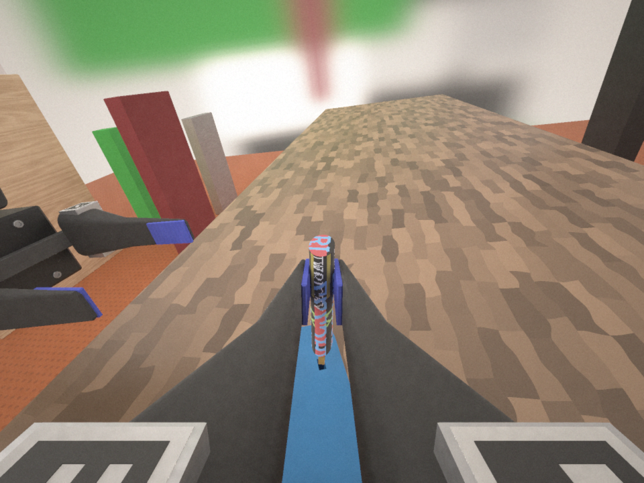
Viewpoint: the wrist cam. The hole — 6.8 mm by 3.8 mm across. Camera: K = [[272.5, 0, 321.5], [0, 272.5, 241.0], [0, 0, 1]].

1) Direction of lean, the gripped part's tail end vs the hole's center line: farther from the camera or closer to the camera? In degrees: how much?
0 degrees
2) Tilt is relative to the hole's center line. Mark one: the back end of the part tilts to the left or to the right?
right
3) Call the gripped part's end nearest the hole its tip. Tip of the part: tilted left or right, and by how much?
Left by 2°
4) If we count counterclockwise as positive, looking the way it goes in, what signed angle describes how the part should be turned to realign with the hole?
17°
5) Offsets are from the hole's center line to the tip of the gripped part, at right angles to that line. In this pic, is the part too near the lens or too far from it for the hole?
Too near
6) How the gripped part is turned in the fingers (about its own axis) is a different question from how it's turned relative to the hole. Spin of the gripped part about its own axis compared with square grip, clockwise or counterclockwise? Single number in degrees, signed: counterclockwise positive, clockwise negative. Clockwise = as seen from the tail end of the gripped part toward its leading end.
-5
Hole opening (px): (321, 363)
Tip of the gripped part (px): (321, 359)
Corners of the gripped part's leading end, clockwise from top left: (319, 354), (325, 354), (324, 364), (318, 364)
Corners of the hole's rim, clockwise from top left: (316, 359), (323, 357), (326, 368), (319, 370)
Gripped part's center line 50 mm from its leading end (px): (321, 280)
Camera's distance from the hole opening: 15.7 cm
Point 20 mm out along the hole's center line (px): (320, 337)
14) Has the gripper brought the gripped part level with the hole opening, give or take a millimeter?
No
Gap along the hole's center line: 8 mm
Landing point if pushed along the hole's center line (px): (322, 369)
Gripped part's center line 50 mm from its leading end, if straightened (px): (317, 280)
